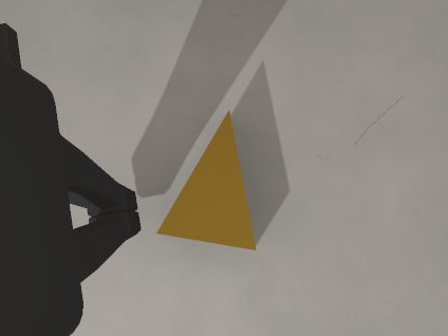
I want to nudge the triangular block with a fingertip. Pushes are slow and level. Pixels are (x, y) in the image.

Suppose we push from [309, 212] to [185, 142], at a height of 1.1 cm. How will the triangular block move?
It slides, and turns counterclockwise by about 35° (seen from above).

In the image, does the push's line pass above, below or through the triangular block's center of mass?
Above it

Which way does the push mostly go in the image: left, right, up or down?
left
